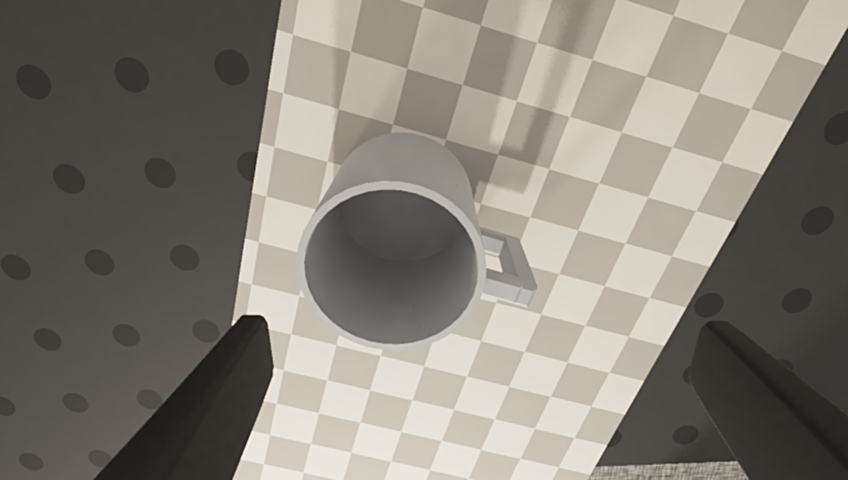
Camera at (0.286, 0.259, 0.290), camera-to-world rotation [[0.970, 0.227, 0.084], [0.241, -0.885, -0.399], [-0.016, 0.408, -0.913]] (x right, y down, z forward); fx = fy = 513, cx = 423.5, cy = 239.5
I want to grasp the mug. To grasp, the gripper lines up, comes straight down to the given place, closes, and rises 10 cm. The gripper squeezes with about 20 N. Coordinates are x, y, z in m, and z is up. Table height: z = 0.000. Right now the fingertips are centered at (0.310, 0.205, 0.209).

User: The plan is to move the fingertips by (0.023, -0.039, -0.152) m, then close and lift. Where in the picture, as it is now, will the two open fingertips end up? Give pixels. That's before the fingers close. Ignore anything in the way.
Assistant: (395, 235) and (557, 237)

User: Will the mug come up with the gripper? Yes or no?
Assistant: Yes
